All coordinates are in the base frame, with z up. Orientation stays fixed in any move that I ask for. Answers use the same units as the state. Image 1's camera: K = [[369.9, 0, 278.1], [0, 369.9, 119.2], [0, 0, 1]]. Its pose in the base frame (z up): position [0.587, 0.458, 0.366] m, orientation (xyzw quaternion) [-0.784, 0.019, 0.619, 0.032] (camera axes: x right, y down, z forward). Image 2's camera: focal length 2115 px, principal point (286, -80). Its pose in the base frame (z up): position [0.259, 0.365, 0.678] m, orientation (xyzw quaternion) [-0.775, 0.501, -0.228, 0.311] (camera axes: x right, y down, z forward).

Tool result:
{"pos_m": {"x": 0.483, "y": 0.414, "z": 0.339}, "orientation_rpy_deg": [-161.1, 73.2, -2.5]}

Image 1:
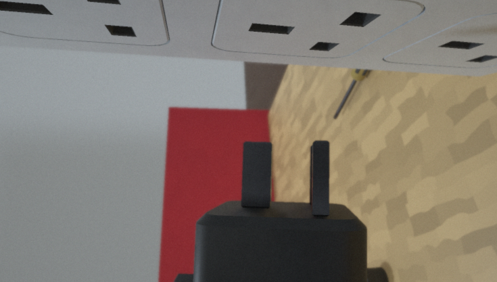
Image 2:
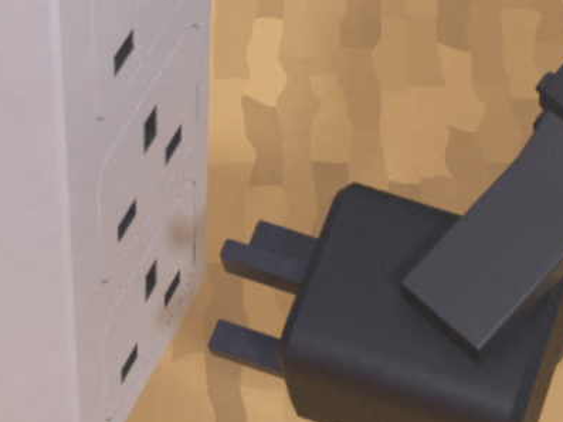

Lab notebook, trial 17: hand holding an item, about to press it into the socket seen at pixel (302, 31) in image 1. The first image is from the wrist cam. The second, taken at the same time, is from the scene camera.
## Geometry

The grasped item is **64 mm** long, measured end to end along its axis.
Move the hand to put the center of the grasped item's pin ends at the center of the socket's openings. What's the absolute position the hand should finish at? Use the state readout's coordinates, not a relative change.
{"x": 0.502, "y": 0.440, "z": 0.340}
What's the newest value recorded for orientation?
[-161.1, 73.2, -2.5]
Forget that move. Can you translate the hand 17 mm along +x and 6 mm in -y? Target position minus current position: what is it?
{"x": 0.017, "y": -0.006, "z": 0.000}
